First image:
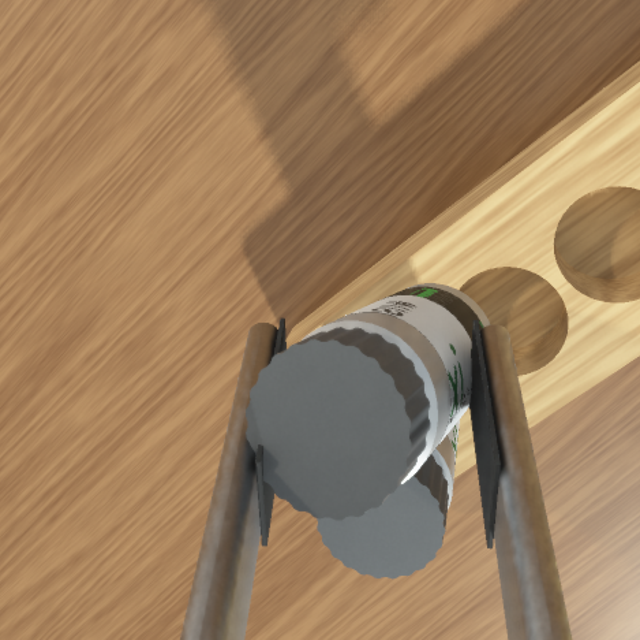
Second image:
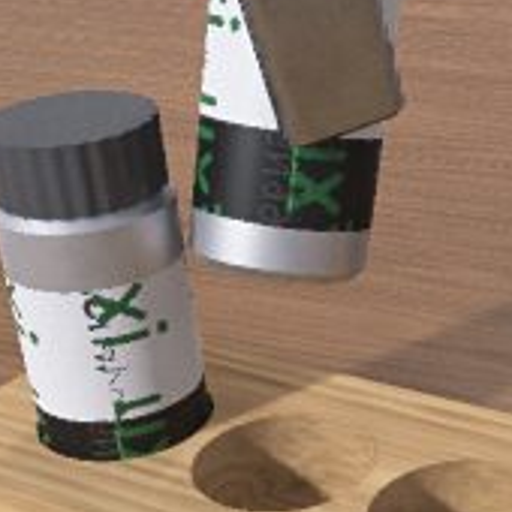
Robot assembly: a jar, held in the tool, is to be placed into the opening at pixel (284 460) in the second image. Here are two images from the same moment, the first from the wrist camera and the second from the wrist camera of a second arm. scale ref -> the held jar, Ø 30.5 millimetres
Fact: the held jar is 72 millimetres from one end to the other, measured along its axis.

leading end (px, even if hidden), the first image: [435, 345]
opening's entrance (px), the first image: [508, 322]
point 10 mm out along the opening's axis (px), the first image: [507, 339]
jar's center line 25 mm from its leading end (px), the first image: [406, 367]
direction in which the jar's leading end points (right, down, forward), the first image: [0.31, 0.03, 0.95]
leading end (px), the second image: [276, 266]
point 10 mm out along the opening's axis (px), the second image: [278, 409]
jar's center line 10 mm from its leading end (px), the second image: [283, 208]
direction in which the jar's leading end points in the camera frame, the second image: [-0.14, 0.94, 0.31]
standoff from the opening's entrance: 27.8 mm
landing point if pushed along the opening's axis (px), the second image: [293, 407]
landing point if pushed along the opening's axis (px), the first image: [443, 298]
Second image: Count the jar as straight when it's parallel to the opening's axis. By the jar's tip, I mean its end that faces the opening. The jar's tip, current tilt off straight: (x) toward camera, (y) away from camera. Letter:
x
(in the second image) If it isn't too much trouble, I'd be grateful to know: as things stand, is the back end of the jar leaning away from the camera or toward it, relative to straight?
Away
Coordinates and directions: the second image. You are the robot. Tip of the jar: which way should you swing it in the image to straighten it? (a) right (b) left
a
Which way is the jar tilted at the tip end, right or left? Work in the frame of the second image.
Left
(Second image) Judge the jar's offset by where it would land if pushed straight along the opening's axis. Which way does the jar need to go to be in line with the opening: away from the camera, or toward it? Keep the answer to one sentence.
It needs to go toward the camera.
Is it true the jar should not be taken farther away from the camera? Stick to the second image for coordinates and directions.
Yes
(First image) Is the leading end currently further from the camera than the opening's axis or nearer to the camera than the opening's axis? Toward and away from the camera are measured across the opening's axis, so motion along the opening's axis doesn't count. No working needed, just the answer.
nearer
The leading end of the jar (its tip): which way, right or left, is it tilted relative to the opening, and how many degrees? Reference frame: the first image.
Right, 11°
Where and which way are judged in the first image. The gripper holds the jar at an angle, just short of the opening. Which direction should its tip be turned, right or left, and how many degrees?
Left, 11 degrees
